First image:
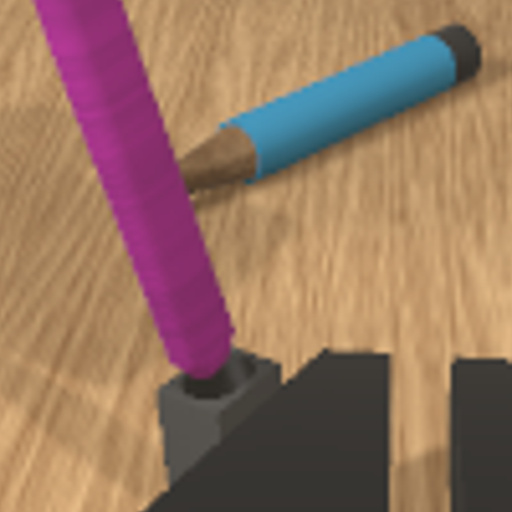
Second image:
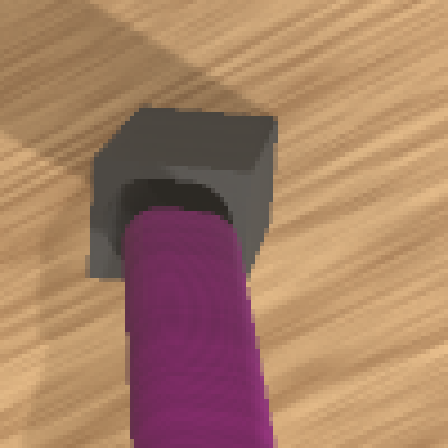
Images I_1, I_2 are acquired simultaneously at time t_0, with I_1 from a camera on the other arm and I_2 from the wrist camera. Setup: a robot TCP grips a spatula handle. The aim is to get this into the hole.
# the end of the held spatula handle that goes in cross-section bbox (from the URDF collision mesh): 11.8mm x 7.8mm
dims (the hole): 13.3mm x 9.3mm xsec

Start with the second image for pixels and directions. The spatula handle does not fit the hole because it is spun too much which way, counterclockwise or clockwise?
clockwise
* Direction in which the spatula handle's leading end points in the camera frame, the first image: [0.18, 0.78, 0.60]
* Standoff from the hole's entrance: 3.0 mm
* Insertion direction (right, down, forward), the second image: [0.05, -0.38, 0.92]
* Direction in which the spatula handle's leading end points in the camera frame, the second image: [-0.09, -0.50, 0.86]
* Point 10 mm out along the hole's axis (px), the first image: (212, 322)

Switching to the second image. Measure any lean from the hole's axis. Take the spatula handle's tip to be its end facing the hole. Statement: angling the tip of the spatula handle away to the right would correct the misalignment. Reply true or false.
true
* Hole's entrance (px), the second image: (168, 225)
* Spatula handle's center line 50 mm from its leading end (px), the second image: (201, 426)
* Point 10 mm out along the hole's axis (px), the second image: (157, 244)
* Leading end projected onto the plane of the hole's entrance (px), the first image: (211, 380)

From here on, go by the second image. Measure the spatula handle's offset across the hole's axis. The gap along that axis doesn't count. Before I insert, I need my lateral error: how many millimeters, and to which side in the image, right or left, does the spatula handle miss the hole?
1.5 mm, right

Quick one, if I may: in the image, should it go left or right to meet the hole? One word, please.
left
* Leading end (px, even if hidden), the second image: (180, 235)

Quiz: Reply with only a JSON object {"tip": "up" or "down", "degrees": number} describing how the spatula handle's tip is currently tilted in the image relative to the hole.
{"tip": "up", "degrees": 8}
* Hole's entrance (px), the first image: (218, 376)
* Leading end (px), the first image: (209, 364)
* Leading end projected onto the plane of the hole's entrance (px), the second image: (183, 229)

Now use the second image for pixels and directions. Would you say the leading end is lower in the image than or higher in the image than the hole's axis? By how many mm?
Lower, 0.4 mm
